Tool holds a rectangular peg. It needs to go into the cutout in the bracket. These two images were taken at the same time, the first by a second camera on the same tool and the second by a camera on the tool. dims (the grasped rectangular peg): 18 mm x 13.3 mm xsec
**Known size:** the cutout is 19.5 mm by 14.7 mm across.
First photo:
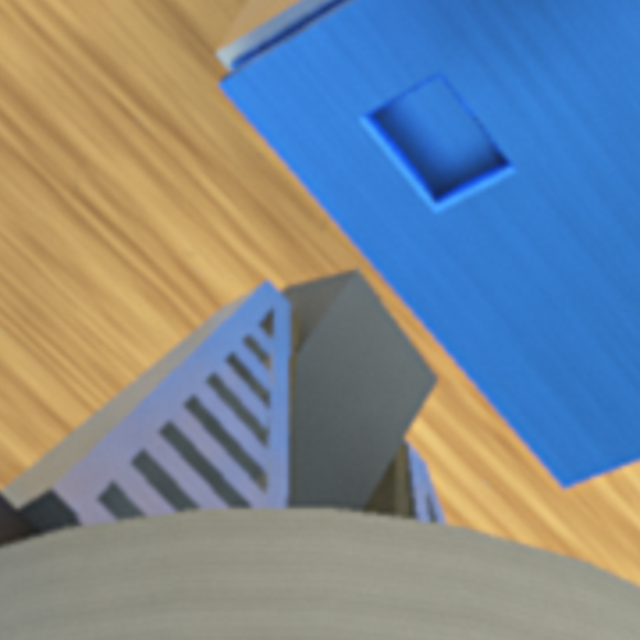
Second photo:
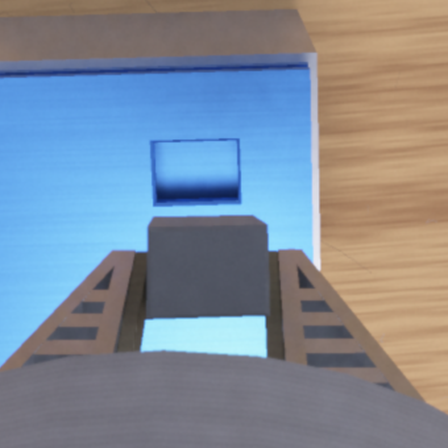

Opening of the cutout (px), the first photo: (437, 144)
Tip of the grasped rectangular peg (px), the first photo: (363, 328)
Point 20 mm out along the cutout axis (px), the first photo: (418, 219)
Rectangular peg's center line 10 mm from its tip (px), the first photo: (324, 386)
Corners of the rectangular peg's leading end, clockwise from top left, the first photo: (293, 286), (359, 270), (434, 372), (367, 383)
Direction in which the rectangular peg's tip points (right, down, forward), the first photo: [0.45, -0.54, 0.71]
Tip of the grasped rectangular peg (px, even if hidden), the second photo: (203, 252)
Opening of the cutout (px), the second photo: (196, 172)
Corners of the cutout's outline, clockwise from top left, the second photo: (153, 143), (236, 141), (238, 201), (155, 203)
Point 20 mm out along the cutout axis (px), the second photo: (190, 202)
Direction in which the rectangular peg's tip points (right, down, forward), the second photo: [-0.08, 0.14, 0.99]
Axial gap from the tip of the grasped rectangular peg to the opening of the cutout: 47.4 mm
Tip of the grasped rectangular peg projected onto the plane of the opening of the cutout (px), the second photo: (212, 170)
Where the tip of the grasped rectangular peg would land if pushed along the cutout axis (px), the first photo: (420, 127)
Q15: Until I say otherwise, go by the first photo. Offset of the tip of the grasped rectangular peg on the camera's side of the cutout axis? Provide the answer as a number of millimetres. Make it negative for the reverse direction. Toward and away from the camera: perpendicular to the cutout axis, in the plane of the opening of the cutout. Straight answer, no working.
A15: 2.3
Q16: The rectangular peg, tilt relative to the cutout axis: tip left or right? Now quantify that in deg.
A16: 15° right
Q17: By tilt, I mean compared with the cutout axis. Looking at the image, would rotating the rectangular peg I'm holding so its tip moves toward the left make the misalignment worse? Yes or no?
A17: No
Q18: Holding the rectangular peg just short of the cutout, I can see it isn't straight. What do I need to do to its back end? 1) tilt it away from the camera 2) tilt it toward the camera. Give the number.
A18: 2
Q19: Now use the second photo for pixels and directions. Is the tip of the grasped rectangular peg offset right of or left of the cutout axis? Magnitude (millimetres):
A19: 3.8 mm right
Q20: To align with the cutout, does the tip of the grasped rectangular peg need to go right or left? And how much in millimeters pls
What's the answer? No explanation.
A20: 3.8 mm left
